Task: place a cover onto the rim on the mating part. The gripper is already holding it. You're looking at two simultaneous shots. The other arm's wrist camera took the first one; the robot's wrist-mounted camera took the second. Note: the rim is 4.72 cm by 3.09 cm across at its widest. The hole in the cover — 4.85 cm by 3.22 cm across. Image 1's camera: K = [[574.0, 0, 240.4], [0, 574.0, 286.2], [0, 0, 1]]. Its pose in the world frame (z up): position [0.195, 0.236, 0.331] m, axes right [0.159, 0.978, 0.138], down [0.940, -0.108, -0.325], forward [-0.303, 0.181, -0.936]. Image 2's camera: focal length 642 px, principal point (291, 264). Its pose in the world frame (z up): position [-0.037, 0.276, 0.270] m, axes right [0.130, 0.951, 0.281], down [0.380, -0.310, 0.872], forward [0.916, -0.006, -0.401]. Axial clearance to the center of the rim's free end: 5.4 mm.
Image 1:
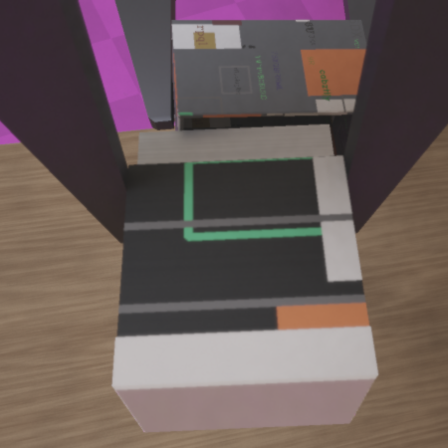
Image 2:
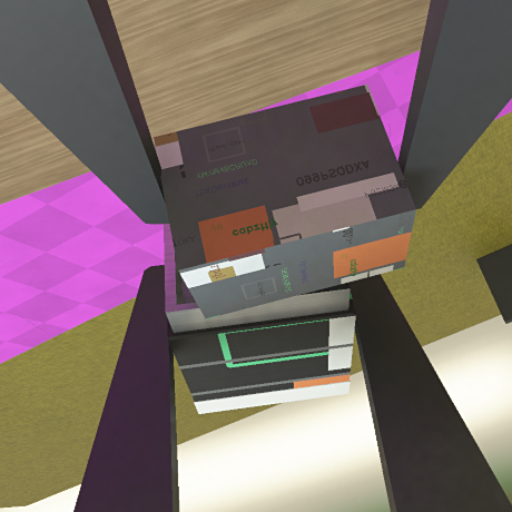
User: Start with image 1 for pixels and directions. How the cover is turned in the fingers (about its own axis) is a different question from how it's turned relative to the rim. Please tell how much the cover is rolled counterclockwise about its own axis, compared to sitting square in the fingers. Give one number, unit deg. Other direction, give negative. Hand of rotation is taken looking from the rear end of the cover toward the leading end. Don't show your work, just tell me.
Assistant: 11
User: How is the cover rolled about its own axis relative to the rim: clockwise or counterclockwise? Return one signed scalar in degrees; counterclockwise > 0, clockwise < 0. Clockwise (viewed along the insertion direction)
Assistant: 6
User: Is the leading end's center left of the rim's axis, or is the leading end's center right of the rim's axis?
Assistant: Right
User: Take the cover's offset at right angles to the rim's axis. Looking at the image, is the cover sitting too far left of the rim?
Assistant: No
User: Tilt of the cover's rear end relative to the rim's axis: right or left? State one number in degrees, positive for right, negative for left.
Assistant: -3
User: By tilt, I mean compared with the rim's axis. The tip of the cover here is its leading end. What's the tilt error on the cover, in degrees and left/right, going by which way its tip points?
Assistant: 3° right
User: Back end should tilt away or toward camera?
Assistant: away
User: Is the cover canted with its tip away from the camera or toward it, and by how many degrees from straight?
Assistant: Tip away from the camera, 8°
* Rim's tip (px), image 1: (236, 168)
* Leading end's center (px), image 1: (271, 152)
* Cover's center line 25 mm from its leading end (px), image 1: (261, 78)
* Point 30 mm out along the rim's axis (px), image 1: (232, 89)
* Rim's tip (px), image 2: (252, 251)
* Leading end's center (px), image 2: (288, 234)
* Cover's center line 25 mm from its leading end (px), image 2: (280, 182)
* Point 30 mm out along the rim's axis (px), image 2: (241, 176)
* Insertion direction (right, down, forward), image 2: [0.04, 0.55, 0.83]
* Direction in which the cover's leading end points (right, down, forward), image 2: [0.07, 0.42, 0.90]
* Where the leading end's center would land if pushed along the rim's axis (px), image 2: (289, 246)
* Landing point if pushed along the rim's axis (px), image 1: (272, 167)
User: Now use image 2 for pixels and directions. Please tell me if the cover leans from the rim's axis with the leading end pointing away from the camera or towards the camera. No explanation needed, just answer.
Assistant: Away
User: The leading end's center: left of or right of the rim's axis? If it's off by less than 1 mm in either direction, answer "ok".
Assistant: Right
